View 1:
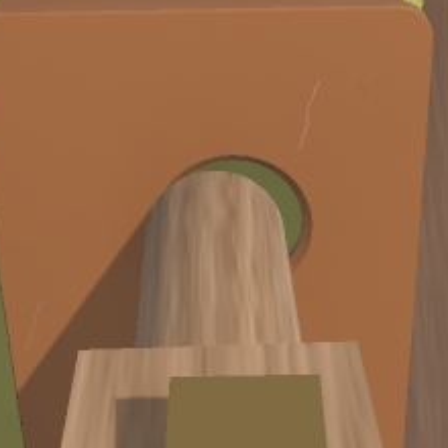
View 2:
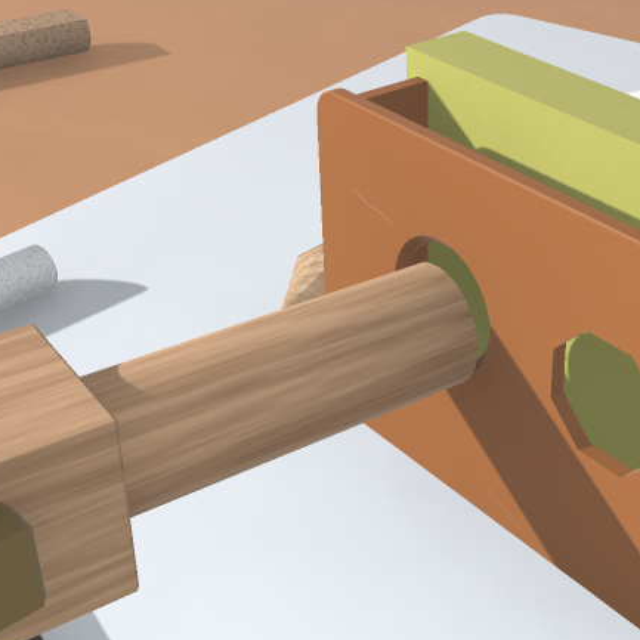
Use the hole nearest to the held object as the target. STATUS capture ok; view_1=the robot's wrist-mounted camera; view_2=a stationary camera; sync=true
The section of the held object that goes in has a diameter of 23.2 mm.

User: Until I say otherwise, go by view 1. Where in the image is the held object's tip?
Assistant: (215, 235)
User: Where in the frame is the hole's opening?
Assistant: (233, 228)
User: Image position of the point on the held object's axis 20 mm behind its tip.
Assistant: (217, 287)
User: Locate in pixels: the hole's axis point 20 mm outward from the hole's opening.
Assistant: (235, 287)
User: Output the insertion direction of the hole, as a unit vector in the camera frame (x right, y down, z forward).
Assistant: [-0.04, -0.56, 0.83]
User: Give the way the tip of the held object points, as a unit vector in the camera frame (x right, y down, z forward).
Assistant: [-0.05, -0.50, 0.87]
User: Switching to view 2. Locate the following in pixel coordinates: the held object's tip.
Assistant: (439, 323)
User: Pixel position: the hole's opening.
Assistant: (440, 305)
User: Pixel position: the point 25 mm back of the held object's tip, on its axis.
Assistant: (321, 366)
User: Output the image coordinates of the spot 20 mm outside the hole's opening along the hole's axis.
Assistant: (352, 344)
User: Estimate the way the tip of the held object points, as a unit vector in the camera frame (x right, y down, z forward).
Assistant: [0.78, -0.27, 0.56]
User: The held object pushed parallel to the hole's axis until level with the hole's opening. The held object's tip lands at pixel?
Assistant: (443, 321)
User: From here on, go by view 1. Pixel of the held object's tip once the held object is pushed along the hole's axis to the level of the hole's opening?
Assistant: (215, 233)
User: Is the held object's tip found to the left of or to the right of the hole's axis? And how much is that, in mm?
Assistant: 3.0 mm left
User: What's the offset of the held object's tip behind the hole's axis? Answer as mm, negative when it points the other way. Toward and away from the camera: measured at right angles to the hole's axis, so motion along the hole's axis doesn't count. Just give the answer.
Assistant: 0.8
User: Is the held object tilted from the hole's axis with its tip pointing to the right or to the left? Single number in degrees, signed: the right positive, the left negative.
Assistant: -1
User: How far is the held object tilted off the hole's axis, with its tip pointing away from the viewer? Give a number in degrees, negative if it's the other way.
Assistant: 4
